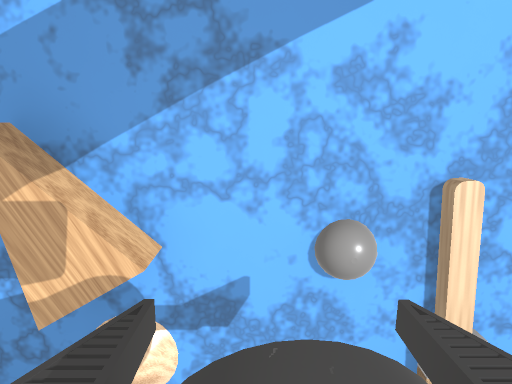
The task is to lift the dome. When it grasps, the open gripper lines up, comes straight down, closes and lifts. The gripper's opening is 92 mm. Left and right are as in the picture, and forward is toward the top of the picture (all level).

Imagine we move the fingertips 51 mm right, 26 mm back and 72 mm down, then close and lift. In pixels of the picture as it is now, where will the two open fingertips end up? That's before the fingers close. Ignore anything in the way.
(275, 286) and (423, 286)

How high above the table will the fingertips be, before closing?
13 mm

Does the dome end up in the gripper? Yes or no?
No

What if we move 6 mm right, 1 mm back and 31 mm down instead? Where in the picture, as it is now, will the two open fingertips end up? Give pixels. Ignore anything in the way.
(186, 279) and (379, 280)

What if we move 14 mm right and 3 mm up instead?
(190, 319) and (437, 319)

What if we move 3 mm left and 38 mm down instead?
(171, 270) and (356, 271)
